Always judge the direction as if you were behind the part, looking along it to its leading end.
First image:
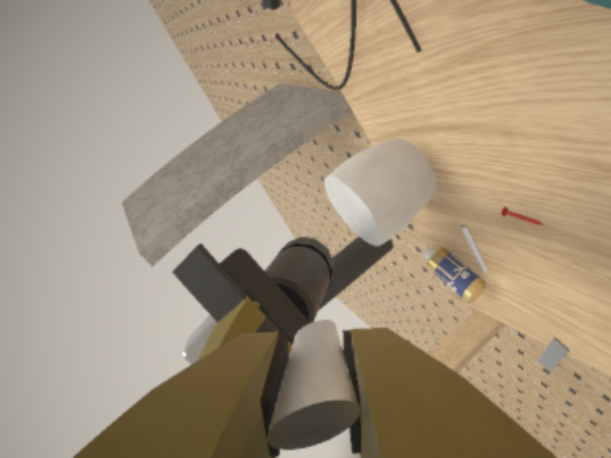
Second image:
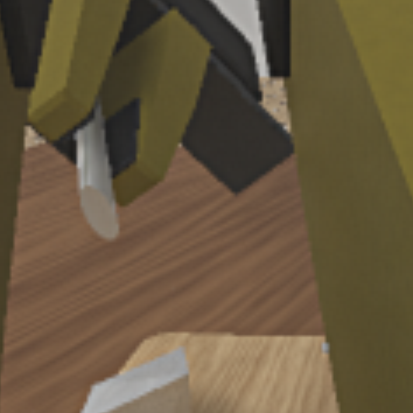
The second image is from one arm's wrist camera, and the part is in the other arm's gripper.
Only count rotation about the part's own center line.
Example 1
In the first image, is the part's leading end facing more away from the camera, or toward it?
Away
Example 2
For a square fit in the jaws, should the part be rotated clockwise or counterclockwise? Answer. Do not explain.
Clockwise
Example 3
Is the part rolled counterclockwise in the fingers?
Yes
